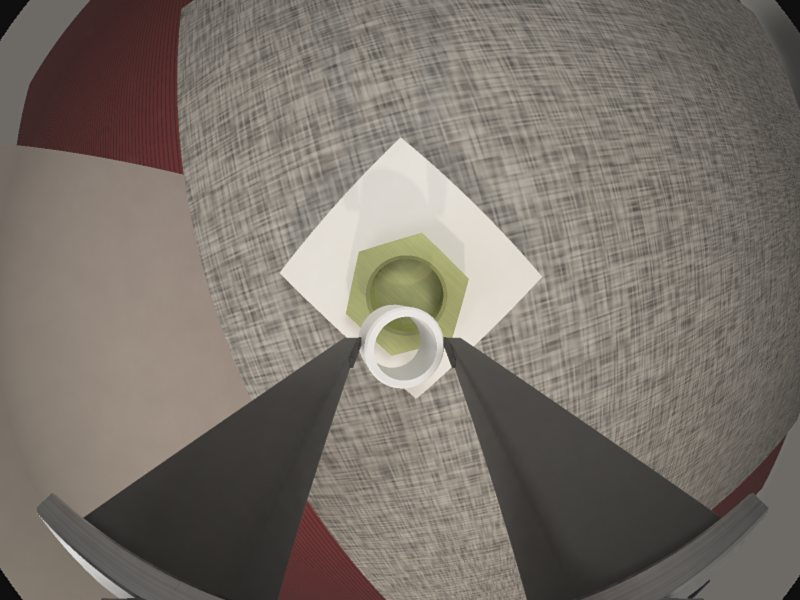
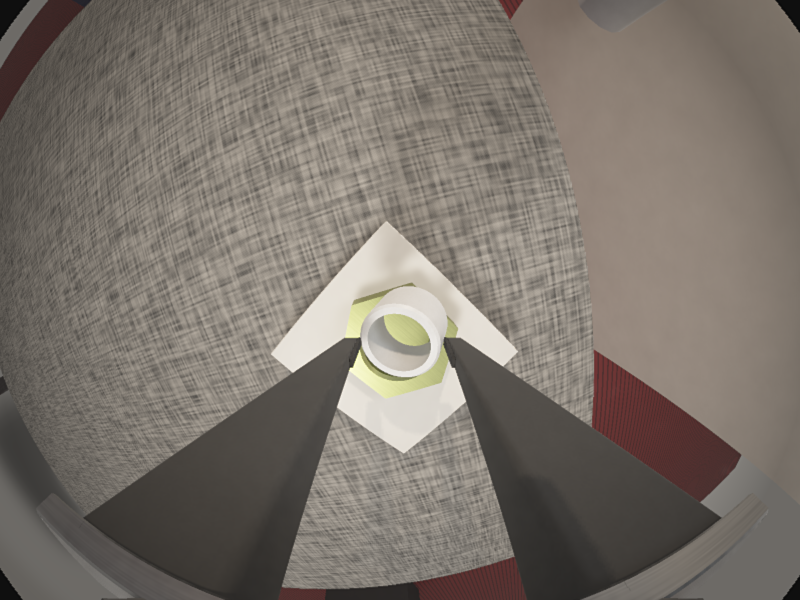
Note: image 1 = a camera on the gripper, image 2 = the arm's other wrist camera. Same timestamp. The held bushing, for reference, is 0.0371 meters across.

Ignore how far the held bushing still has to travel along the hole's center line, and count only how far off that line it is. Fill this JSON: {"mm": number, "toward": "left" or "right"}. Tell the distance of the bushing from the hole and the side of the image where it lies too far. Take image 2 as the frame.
{"mm": 9.0, "toward": "right"}
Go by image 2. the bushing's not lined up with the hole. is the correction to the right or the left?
to the left
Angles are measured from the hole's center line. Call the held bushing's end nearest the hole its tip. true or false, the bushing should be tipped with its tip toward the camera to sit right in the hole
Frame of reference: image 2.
false
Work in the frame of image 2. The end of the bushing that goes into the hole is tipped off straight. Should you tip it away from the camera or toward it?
away
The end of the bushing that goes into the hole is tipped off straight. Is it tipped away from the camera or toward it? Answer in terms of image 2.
toward
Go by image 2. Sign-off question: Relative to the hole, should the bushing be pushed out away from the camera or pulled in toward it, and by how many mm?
Out away from the camera, 19.2 mm
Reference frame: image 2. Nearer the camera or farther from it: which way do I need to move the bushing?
Farther from it.
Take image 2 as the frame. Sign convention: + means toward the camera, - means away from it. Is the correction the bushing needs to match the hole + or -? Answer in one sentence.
The correction is -.
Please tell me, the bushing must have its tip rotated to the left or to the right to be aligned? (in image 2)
To the left.
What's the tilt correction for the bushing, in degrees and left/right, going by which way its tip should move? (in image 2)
19.0° left
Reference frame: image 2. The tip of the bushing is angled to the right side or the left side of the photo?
It is angled to the right side.
